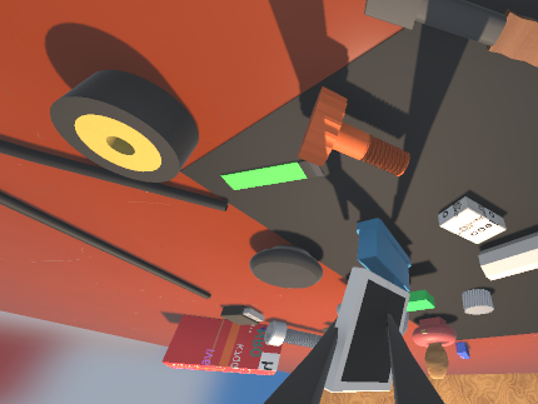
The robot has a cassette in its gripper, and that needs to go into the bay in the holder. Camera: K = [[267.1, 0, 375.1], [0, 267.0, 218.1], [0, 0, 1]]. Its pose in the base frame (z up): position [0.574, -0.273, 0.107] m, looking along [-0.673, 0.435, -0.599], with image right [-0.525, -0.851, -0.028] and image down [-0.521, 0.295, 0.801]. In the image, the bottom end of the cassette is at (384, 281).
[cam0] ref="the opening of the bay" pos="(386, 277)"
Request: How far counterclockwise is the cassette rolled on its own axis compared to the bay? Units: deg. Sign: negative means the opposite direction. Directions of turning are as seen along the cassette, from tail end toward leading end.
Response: 7
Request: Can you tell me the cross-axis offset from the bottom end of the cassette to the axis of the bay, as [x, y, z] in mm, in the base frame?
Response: [-7.8, 3.2, 0.0]
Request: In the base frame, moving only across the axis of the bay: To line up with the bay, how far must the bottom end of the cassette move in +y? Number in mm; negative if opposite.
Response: 3.2
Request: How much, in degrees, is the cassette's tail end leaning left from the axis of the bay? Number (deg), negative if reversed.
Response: 13
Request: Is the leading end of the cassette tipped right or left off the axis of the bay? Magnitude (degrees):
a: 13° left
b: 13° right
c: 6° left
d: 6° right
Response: b
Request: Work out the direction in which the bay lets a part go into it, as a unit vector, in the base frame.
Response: [0.00, 0.00, -1.00]
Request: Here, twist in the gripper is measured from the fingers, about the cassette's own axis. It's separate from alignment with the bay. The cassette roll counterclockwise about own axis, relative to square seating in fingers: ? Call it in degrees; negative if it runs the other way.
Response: 34
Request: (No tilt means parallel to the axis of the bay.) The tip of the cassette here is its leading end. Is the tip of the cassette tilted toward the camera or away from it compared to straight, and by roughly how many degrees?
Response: Toward the camera, 14°
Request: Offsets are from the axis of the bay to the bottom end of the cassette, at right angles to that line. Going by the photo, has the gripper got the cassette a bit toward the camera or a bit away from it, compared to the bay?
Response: A bit toward the camera, 8.3 mm.
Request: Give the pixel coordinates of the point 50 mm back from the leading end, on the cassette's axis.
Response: (364, 363)
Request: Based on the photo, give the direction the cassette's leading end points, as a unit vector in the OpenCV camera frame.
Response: [0.25, -0.89, 0.37]
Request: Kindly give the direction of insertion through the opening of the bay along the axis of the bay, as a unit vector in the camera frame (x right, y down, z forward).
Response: [0.03, -0.80, 0.60]
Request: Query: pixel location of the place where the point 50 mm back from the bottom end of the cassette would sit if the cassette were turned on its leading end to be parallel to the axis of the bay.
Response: (383, 366)
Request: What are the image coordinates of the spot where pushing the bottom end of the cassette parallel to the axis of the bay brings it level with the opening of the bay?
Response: (384, 271)
